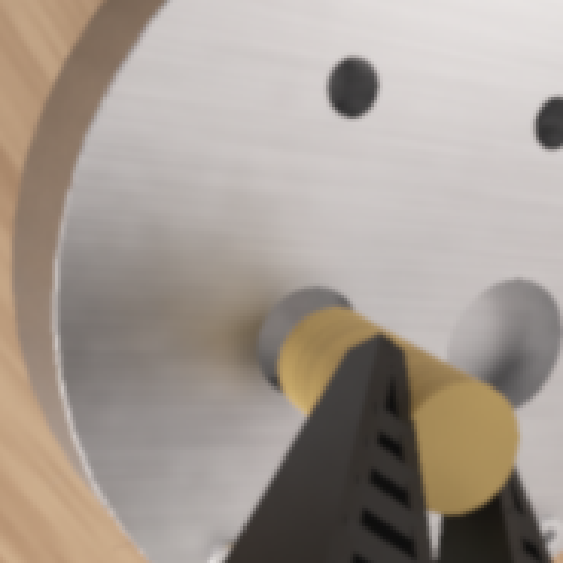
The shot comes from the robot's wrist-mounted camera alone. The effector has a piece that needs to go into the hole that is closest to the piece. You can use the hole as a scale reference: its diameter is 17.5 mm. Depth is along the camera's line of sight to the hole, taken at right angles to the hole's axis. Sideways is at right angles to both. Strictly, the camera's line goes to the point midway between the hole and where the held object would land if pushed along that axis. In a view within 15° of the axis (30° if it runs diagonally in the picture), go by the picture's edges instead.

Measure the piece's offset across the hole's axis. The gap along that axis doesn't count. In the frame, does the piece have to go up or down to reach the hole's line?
It has to go up in the frame.
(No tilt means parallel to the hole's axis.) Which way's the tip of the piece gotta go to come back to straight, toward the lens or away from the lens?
Toward
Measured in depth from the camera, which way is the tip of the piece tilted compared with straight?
Away from the camera
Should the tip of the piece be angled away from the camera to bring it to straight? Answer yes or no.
no
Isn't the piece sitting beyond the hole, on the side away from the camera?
Yes
